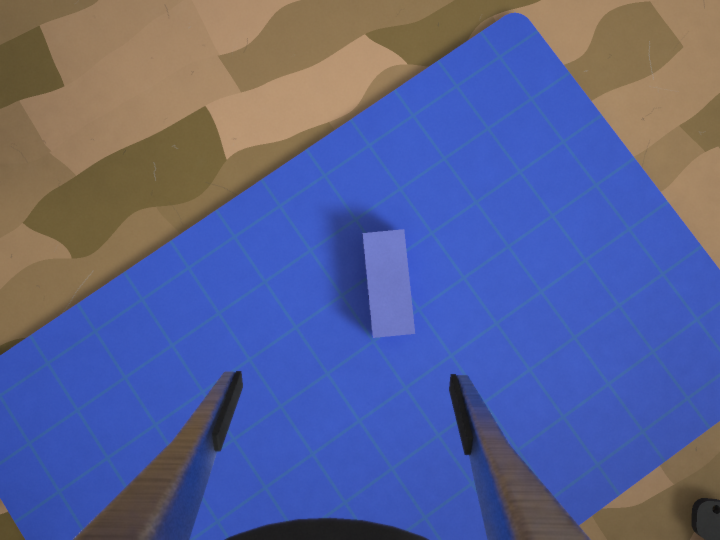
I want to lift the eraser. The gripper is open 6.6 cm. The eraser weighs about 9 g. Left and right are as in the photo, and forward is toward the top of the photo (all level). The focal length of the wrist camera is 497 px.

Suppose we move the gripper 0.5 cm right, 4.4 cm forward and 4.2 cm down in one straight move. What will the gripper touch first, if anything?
Nothing
